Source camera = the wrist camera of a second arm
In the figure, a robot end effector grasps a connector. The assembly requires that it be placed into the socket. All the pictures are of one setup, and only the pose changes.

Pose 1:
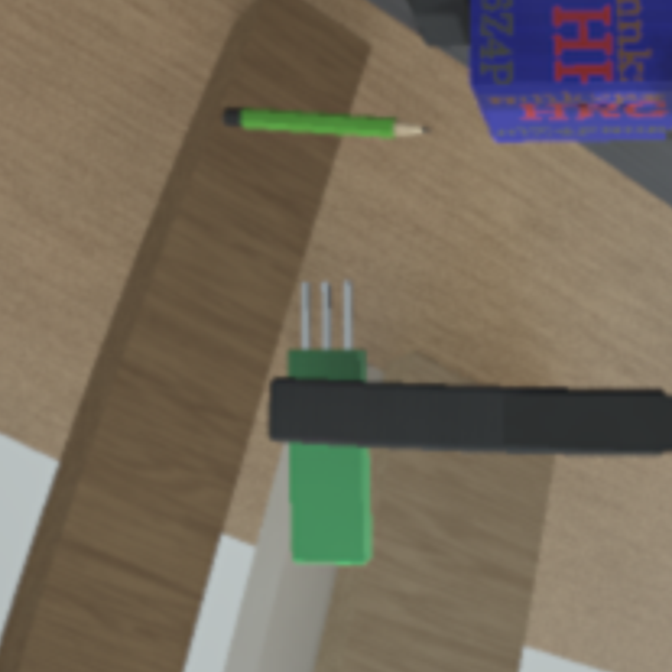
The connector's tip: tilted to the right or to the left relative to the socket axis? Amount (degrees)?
2° left

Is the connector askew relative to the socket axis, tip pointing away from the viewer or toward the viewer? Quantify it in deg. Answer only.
2° toward

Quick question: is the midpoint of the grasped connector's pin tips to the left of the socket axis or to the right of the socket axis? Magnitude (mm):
32.6 mm left

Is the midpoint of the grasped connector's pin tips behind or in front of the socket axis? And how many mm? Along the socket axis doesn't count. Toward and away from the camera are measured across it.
2.3 mm in front

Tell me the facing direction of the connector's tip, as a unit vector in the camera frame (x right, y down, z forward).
[-0.03, -0.98, 0.18]

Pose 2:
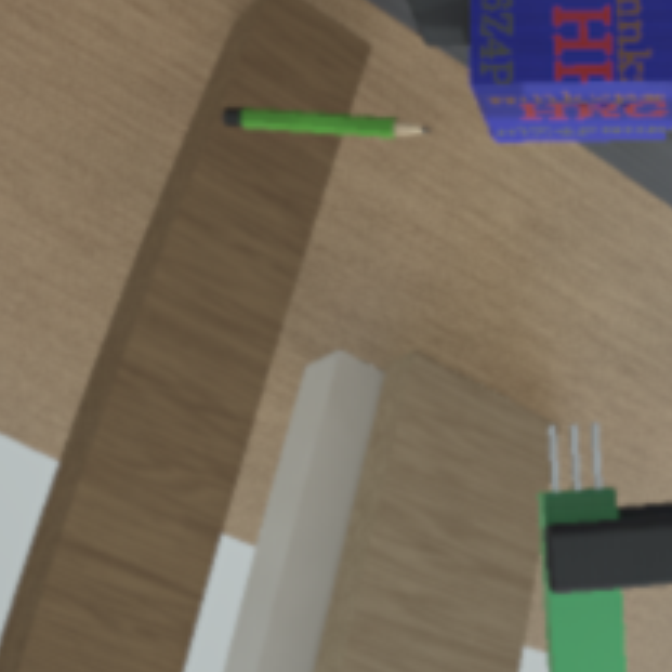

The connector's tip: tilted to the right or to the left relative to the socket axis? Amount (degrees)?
3° left

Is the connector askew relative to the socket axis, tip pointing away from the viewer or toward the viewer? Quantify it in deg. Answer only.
2° toward

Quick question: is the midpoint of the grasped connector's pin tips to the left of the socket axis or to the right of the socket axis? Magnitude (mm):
4.1 mm left

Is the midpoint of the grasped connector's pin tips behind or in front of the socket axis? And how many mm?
0.1 mm behind

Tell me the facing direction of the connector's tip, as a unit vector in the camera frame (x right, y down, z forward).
[-0.06, -0.98, 0.19]

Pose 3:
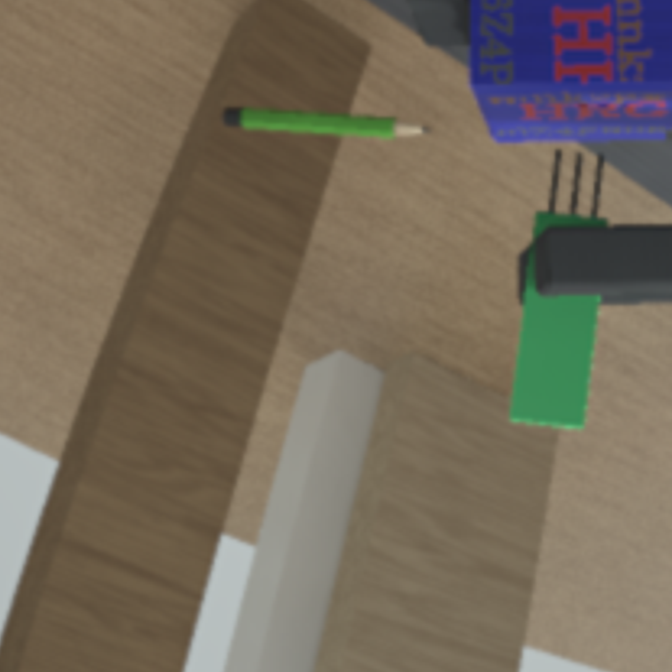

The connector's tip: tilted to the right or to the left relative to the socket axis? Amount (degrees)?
7° right

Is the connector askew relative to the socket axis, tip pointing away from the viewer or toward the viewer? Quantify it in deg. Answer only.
0°

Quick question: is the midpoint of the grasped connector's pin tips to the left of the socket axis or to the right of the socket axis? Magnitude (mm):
2.9 mm left

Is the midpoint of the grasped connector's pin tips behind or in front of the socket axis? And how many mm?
1.0 mm in front

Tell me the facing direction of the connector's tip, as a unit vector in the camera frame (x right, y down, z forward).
[0.13, -0.97, 0.20]

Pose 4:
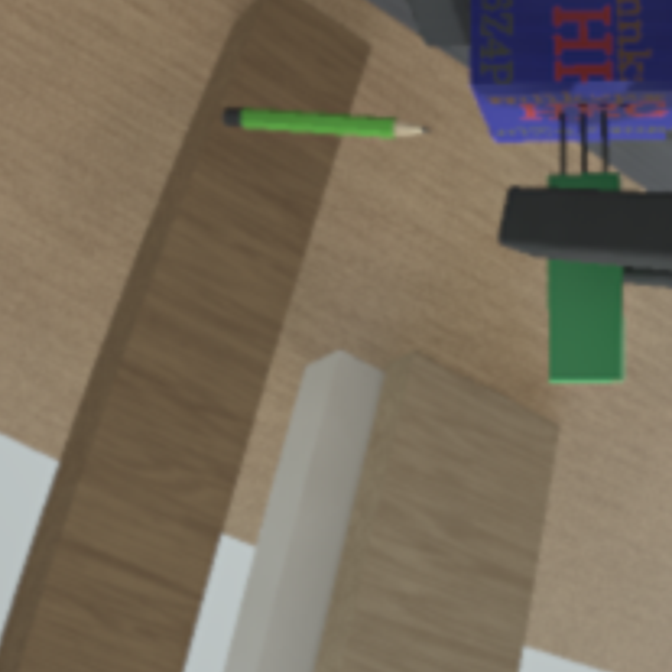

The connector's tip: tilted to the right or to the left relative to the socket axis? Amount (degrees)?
0°

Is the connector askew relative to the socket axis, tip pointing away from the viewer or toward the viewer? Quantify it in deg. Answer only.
1° toward

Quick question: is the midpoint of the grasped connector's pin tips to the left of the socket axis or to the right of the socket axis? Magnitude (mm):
2.5 mm left

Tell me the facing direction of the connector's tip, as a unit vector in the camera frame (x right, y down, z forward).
[0.00, -0.98, 0.19]
